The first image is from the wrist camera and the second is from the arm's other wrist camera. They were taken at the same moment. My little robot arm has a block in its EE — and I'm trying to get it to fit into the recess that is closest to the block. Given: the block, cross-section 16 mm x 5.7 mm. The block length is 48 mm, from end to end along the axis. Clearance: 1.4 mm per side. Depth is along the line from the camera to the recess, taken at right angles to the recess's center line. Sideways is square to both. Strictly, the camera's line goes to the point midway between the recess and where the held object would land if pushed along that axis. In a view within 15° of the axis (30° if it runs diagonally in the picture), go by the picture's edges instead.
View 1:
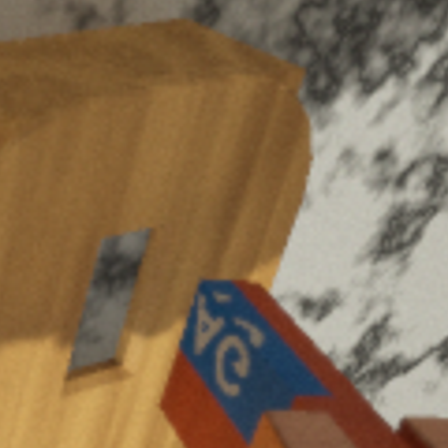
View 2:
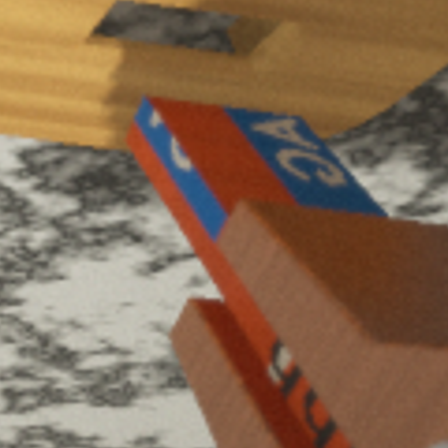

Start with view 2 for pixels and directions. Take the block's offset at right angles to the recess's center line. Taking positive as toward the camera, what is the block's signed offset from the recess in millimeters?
-3.3 mm

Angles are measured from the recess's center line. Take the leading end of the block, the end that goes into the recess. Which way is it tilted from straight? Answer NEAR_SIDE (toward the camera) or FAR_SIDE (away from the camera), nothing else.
FAR_SIDE

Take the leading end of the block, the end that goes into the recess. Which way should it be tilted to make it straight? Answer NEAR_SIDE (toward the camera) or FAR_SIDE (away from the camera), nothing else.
NEAR_SIDE

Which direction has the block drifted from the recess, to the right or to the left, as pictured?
It has drifted to the left.

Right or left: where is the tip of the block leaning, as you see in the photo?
left
